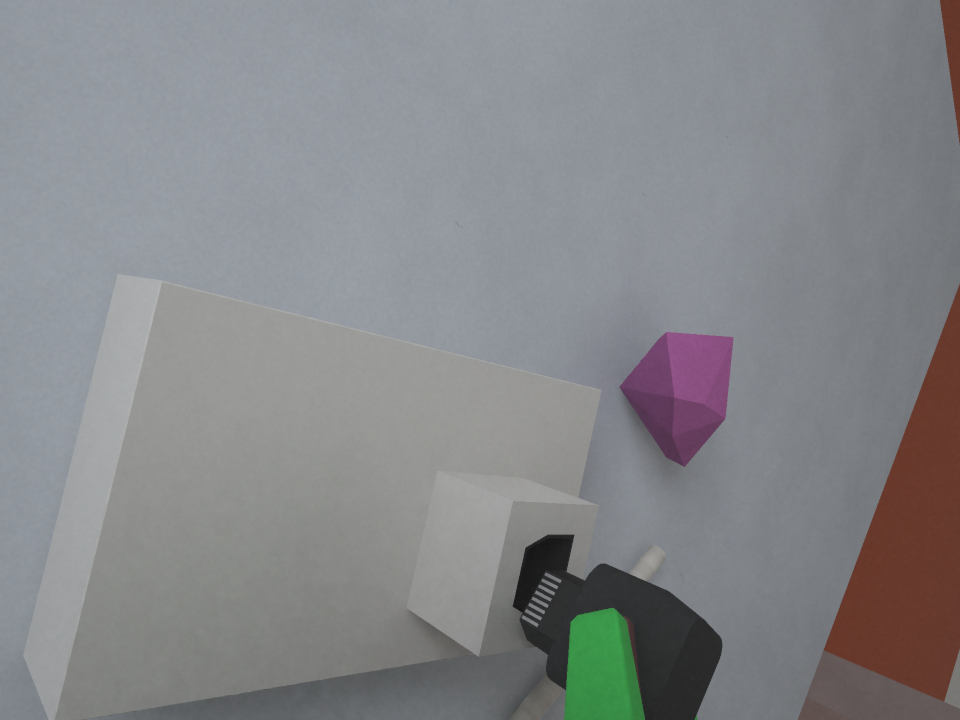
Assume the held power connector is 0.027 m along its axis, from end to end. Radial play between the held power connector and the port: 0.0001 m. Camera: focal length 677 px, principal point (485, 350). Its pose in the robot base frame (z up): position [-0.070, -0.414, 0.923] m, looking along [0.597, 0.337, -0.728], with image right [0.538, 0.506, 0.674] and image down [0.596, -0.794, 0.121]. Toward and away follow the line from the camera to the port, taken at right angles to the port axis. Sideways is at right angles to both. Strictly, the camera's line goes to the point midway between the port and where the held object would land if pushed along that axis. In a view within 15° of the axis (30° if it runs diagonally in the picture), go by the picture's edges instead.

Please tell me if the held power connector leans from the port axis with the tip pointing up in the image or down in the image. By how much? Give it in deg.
0 degrees

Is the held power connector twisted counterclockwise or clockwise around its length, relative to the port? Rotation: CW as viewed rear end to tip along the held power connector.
Clockwise

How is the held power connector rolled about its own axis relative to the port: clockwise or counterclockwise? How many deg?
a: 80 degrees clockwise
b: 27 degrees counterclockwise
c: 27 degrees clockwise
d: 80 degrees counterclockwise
c

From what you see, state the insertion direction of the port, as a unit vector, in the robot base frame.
[0.00, 0.00, -1.00]

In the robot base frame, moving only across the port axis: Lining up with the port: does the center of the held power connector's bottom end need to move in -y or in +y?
+y

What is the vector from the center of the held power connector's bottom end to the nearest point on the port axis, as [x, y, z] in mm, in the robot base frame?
[-1.9, 4.1, 0.0]

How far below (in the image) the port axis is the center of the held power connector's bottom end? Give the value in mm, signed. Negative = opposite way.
+4.2

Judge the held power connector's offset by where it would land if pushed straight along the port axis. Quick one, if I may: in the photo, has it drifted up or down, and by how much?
Down, 4.2 mm
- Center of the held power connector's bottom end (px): (547, 606)
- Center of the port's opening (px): (543, 575)
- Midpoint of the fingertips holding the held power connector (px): (630, 642)
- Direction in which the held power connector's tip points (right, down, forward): [-0.67, -0.12, 0.73]
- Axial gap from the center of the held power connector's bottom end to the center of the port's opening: 2.4 mm
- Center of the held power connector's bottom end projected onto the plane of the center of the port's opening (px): (537, 601)
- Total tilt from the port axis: 0 degrees
